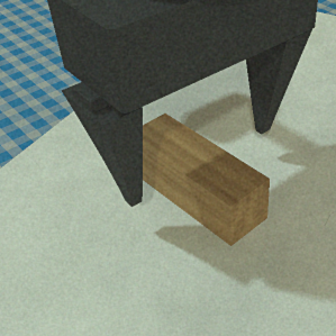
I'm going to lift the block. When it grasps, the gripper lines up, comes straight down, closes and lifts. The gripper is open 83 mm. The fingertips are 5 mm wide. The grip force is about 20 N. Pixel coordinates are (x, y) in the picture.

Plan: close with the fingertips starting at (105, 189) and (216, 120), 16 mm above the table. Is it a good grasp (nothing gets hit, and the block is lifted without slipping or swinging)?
Yes
